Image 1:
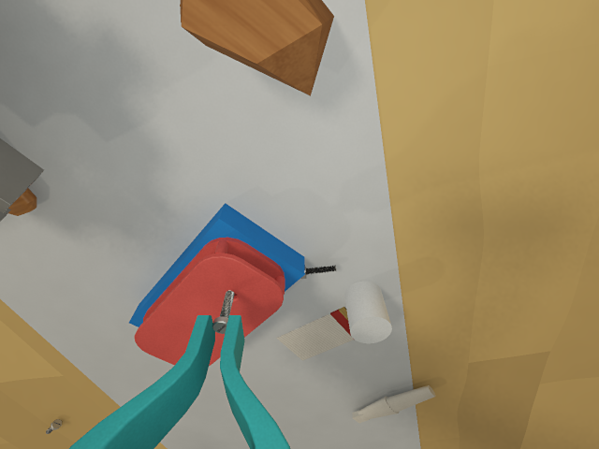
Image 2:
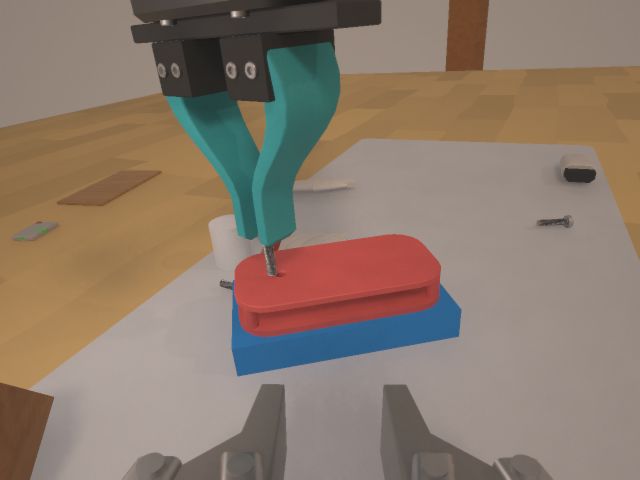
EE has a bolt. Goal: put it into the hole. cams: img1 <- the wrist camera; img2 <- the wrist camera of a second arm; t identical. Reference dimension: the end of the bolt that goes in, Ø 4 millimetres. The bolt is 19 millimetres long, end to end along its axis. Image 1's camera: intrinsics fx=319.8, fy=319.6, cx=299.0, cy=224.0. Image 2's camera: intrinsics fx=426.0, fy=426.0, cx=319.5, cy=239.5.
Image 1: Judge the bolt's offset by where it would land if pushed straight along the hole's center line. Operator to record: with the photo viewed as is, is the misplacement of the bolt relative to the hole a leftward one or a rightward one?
Leftward
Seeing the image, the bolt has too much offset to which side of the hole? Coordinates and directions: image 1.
The left
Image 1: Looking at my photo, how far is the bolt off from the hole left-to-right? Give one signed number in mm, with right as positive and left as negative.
-1.5 mm
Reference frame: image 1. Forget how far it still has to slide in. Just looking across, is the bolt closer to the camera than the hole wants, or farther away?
closer
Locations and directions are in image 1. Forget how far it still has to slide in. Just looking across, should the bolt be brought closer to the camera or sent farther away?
farther away
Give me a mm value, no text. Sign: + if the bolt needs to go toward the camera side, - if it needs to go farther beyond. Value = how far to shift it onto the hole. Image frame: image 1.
-4.7
